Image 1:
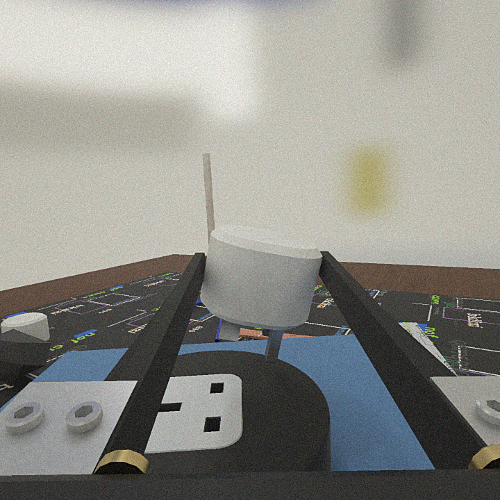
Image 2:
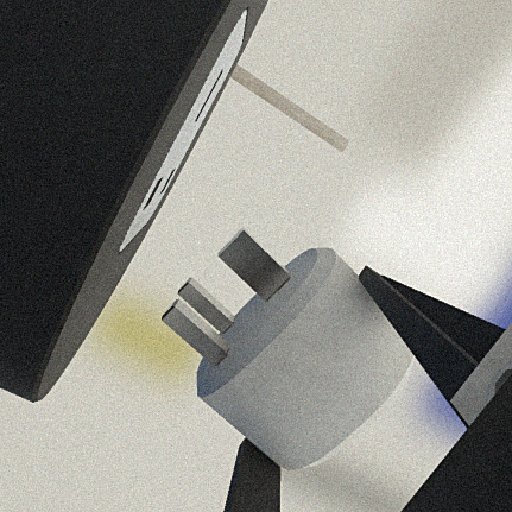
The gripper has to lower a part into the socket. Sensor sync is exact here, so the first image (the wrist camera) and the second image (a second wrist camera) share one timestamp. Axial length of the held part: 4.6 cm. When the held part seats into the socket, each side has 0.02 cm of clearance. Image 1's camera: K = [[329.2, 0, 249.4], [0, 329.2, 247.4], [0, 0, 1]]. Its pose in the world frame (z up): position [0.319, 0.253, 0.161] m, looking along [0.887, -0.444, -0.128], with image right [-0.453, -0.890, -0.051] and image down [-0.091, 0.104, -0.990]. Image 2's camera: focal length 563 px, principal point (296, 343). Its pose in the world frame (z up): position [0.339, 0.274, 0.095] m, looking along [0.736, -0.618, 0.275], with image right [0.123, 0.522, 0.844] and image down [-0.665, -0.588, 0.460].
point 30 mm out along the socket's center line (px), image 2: (333, 228)
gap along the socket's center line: 14.7 mm
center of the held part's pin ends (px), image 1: (245, 341)
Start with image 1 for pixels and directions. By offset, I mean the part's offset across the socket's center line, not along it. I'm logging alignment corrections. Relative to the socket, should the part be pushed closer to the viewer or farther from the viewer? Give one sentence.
It should be pushed closer to the viewer.
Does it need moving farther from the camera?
No.
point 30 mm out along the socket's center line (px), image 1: (182, 327)
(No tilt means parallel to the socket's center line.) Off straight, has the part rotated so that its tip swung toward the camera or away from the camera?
Away from the camera
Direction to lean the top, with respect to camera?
Away from the camera.
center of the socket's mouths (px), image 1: (189, 405)
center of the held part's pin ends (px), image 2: (206, 264)
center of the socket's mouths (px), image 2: (187, 137)
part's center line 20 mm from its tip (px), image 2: (271, 326)
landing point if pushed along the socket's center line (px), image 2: (144, 230)
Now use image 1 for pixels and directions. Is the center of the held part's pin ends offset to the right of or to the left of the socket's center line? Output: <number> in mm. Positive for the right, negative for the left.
23.8
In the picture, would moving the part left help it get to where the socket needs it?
Yes
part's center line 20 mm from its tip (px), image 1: (254, 297)
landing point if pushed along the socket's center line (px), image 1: (247, 374)
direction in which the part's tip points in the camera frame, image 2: [-0.70, -0.66, -0.26]
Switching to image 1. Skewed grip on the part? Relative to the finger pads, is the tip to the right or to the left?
left
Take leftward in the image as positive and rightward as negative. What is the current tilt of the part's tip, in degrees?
13°
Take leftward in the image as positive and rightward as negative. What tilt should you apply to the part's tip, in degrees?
-13°
